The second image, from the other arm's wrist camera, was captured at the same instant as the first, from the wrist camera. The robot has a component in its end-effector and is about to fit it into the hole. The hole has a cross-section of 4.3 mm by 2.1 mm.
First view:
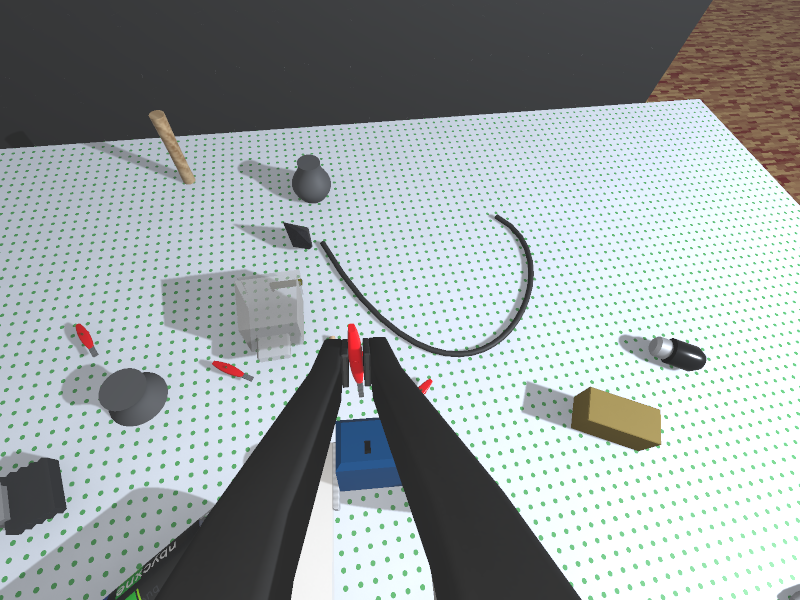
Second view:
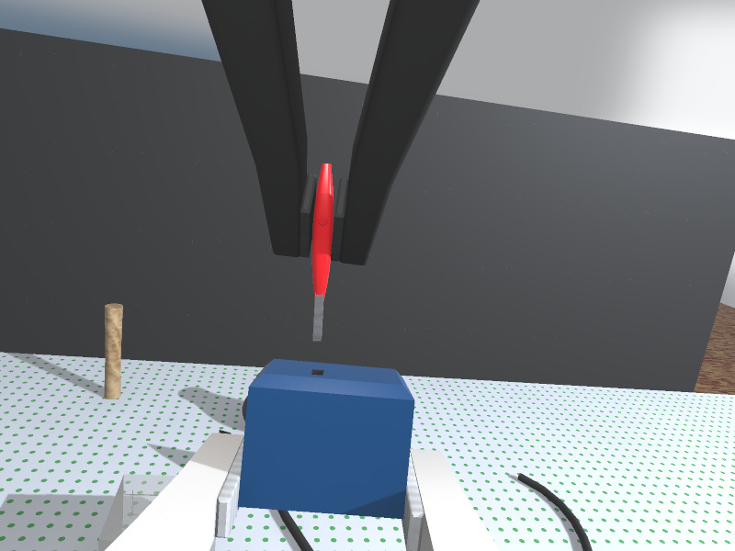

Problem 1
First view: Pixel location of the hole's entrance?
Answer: (367, 447)

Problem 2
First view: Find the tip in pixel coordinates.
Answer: (361, 392)

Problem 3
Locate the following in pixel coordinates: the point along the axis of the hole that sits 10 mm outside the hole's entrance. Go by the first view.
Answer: (366, 434)

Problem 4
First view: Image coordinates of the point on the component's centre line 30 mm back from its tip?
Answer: (353, 341)

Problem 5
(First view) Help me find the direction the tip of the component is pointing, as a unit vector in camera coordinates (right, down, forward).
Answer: [0.01, 0.68, 0.73]

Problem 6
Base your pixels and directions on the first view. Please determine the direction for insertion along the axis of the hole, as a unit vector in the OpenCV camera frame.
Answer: [-0.02, 0.68, 0.73]

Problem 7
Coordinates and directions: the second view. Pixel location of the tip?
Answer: (317, 339)

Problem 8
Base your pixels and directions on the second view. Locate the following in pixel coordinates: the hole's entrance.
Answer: (317, 372)

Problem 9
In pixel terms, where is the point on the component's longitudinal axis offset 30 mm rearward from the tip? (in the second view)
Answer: (325, 196)

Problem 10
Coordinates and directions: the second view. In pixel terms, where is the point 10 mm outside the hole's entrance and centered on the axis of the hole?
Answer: (322, 315)

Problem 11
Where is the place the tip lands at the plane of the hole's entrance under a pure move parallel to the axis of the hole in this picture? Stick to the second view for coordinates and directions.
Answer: (315, 353)

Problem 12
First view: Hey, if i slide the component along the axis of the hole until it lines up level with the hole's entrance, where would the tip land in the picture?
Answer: (361, 396)

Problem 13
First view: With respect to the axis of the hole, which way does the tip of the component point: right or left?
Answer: right

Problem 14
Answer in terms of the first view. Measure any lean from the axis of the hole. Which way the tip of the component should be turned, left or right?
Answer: It should be turned to the left.

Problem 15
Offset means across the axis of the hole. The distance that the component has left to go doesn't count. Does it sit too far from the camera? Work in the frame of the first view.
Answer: Yes.

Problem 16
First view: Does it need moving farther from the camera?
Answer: No.

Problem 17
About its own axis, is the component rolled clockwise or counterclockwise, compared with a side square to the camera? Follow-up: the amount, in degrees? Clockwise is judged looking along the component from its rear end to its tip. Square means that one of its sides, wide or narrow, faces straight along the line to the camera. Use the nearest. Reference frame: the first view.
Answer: clockwise, 6 deg

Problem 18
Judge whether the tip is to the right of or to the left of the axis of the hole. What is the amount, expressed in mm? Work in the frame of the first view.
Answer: left, 1 mm

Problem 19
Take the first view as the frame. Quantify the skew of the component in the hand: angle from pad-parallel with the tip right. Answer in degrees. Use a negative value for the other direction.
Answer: 4

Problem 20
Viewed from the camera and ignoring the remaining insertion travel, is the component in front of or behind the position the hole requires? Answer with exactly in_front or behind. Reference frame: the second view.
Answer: behind

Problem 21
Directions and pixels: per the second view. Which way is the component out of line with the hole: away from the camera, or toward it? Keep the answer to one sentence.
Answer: It is out of line away from the camera.
